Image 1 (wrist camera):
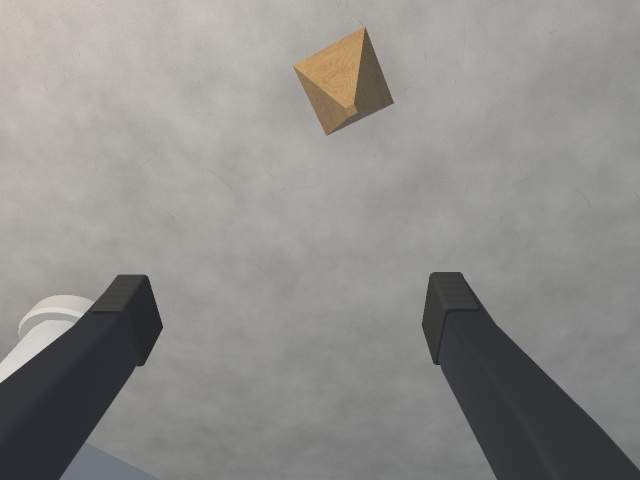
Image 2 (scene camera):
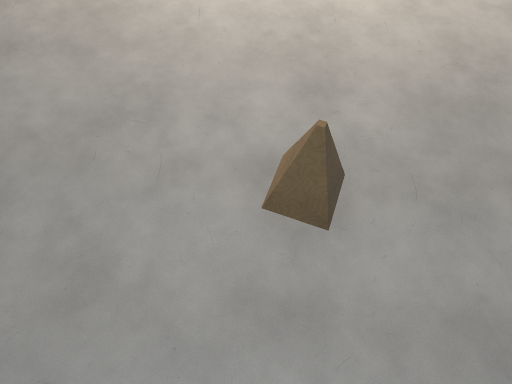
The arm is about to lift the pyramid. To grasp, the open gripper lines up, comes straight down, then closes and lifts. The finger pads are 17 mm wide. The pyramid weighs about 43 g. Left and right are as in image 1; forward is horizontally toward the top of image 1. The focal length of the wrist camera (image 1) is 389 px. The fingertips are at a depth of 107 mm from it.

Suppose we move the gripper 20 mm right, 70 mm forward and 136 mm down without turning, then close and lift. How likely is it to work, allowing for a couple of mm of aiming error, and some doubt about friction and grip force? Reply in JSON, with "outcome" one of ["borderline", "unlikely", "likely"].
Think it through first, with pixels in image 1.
Open fingertips: (270, 8) and (423, 5)
Their height above the table: 55 mm
Way in: clear.
Between the pads: nothing. They close 25 mm to the side of it.
Answer: {"outcome": "unlikely"}
